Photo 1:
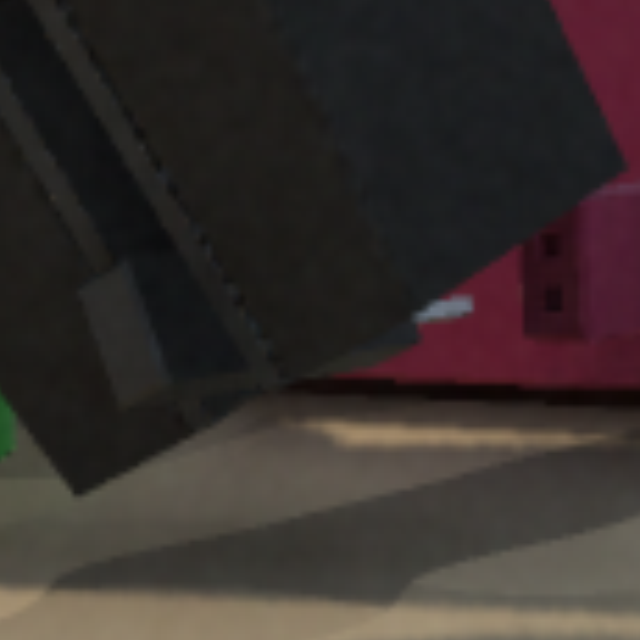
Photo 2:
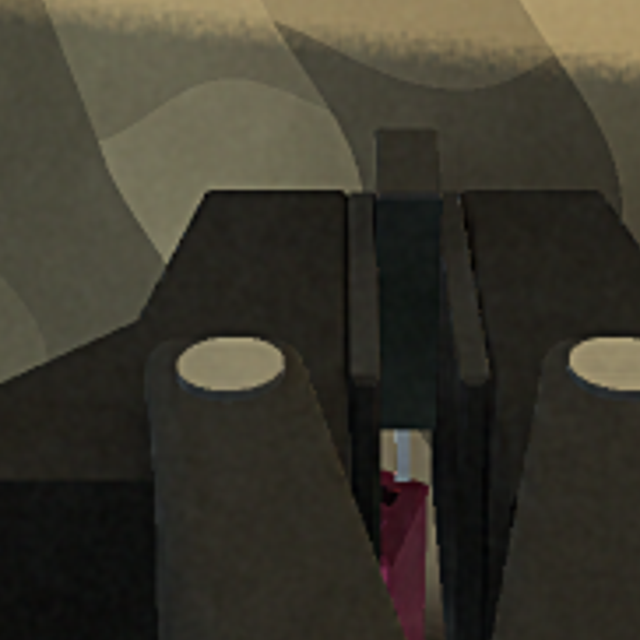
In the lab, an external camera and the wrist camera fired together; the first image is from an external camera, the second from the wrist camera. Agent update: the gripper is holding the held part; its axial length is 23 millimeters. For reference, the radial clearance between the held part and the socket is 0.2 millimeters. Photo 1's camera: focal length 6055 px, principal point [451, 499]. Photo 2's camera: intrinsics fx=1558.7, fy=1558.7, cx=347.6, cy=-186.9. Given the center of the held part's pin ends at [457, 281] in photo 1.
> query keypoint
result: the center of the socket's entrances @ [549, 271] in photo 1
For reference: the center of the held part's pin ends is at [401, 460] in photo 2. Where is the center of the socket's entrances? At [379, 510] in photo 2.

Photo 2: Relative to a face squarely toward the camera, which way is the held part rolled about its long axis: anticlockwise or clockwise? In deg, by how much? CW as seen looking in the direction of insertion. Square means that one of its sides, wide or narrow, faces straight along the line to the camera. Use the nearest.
Anticlockwise, 3°
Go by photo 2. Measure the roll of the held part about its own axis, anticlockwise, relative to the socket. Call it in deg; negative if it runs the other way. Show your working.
Across its tip, its midline runs from [395, 460] to [407, 460]
Matched to the socket, that would run from [395, 458] to [407, 462]
So it's rolled about 23° anticlockwise
So: 23
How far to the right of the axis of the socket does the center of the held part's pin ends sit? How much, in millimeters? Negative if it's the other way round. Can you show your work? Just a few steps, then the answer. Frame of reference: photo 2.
Tip at [401, 460], socket at [379, 510]
Gap along the axis ≈ 5.1 mm
Pushed straight in, it lands at [400, 517]
Its miss has a component of 21.5 px to the right
Scale that way ≈ 15.76 px/mm
Offset = 21.5 / 15.76 = 1.4 mm
So: 1.4
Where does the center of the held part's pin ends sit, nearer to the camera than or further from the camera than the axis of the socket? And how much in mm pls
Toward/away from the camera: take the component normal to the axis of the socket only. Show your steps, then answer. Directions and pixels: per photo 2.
Photo 2: tip at [401, 460], socket at [379, 510]
Photo 1: tip at [457, 281], socket at [549, 271]
Let g be the gap along the axis, d the offset away from photo 2's camera, and s the offset to the right in photo 2
s ≈ 1.4 mm
In photo 2 it looks 2.9 mm out along the axis: 0.65 g + 0.76 d - 0.01 s = 2.9
In photo 1 it looks -0.2 mm across the axis (down is positive): 0.98 d + 0.22 s = -0.2
Solving: g = 5.1 mm, d = -0.5 mm
So: Nearer, 0.5 mm
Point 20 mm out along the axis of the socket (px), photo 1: [267, 315]
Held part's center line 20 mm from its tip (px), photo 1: [167, 327]
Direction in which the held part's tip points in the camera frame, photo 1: [0.65, -0.13, 0.74]
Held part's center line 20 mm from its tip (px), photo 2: [406, 204]
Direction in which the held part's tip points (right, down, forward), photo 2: [0.00, 0.90, 0.43]
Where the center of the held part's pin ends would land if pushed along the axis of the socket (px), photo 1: [526, 271]
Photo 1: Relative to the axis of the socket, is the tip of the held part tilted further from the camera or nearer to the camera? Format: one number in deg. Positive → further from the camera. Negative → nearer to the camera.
0
